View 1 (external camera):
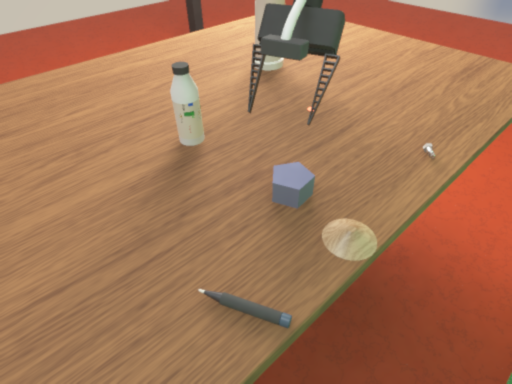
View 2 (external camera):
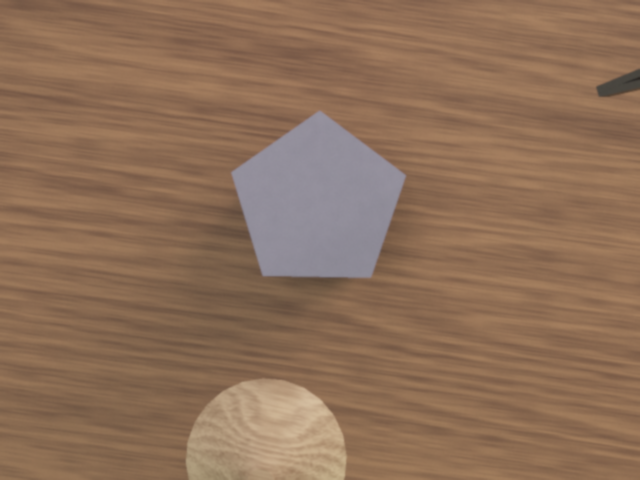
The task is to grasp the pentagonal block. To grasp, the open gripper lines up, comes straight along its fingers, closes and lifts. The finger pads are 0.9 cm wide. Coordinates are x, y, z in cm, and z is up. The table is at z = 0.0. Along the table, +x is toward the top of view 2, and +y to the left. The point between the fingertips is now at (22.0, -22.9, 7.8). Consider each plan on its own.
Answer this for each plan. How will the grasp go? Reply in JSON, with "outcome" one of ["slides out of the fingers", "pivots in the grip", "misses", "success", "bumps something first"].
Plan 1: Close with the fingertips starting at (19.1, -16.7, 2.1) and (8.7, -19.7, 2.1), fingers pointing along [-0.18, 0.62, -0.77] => {"outcome": "slides out of the fingers"}
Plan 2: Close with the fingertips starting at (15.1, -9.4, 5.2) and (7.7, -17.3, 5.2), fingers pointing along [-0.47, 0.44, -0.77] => {"outcome": "misses"}
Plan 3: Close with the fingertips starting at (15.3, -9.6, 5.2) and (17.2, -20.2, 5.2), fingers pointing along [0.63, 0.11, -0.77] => {"outcome": "misses"}
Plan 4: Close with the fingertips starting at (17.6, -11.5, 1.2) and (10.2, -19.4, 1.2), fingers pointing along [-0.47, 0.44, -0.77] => {"outcome": "success"}
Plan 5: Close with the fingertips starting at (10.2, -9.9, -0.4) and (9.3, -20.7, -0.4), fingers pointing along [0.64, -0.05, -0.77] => {"outcome": "bumps something first"}
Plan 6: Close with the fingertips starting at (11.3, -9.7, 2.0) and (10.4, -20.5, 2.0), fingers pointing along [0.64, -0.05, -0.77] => {"outcome": "success"}
